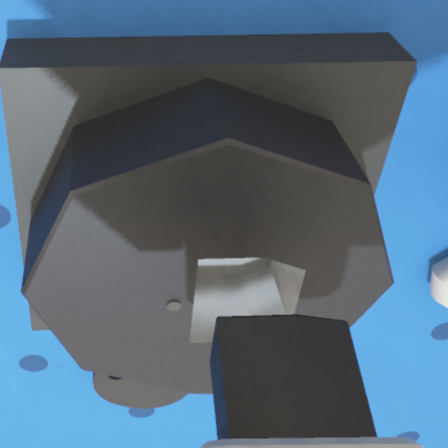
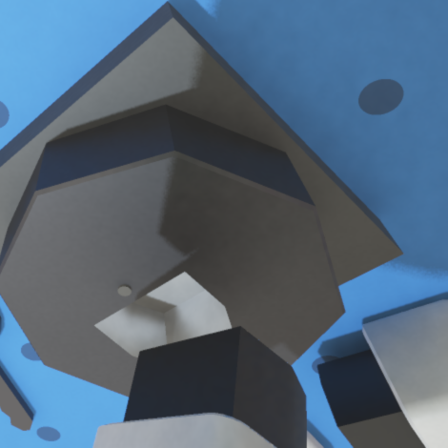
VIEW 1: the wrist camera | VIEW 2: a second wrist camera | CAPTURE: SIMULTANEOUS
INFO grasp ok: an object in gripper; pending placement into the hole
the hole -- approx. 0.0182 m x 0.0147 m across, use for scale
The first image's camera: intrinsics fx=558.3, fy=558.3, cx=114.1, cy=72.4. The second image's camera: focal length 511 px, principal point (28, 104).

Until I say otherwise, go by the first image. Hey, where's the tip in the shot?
(273, 338)
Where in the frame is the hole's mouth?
(245, 302)
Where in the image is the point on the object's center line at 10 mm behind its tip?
(290, 440)
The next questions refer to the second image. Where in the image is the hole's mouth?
(169, 326)
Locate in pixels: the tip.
(225, 368)
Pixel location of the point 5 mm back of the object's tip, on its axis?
(221, 408)
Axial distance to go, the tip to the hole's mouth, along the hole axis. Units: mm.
10.8 mm
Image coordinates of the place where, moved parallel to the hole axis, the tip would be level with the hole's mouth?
(211, 302)
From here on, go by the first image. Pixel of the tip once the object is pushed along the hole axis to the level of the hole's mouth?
(251, 262)
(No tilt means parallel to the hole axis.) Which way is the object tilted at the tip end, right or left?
Right
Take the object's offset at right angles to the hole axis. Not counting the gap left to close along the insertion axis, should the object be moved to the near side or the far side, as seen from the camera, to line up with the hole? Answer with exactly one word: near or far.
far
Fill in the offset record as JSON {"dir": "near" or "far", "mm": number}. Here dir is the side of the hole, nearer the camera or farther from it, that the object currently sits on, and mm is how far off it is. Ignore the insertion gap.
{"dir": "near", "mm": 7.8}
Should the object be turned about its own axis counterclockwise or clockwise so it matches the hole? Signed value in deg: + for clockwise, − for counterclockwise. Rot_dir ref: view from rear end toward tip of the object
+5
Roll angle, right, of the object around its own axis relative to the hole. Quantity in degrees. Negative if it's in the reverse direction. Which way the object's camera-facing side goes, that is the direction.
-5
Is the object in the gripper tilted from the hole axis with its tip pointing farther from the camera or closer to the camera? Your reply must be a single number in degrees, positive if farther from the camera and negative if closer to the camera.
-17
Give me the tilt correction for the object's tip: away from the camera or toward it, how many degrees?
Away from the camera, 17°
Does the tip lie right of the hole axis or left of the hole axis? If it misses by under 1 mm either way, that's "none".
right
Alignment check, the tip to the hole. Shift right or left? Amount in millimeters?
left, 2.1 mm
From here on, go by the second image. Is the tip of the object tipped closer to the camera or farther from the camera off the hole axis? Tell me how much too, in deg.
closer, 9°
